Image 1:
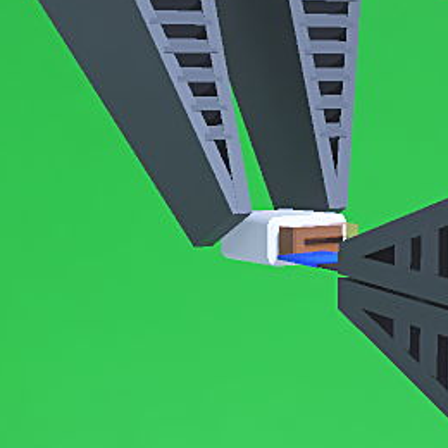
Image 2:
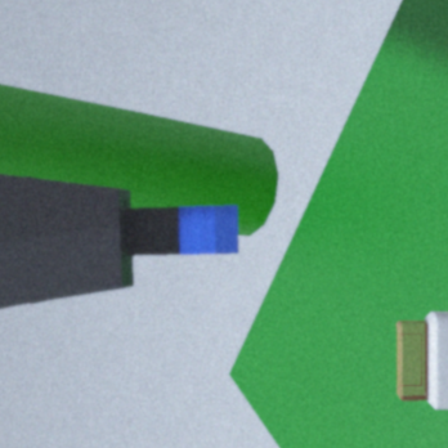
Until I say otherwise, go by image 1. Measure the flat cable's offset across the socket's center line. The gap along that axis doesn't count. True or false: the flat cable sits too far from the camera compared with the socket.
False

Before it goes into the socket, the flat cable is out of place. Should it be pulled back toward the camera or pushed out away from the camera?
Pushed out
